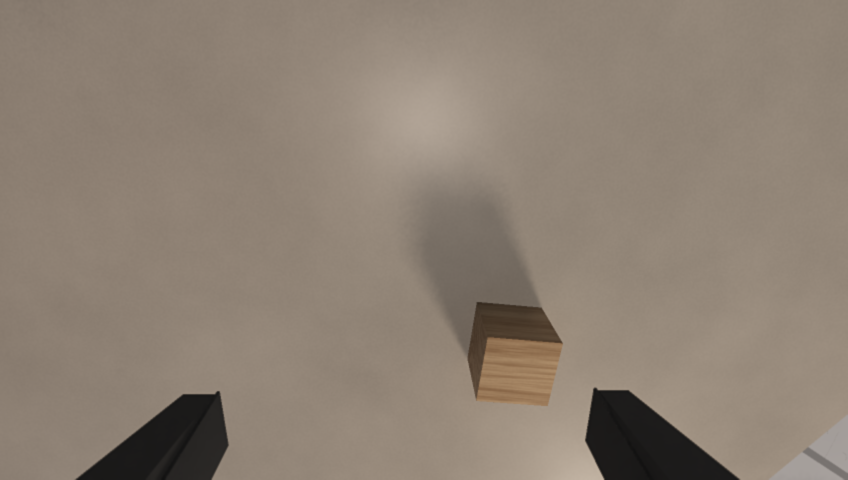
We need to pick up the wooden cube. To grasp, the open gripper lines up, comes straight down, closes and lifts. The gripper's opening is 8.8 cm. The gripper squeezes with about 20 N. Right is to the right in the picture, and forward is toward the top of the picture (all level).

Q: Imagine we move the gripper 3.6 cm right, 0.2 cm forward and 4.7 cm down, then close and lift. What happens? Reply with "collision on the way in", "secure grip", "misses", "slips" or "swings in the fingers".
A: secure grip
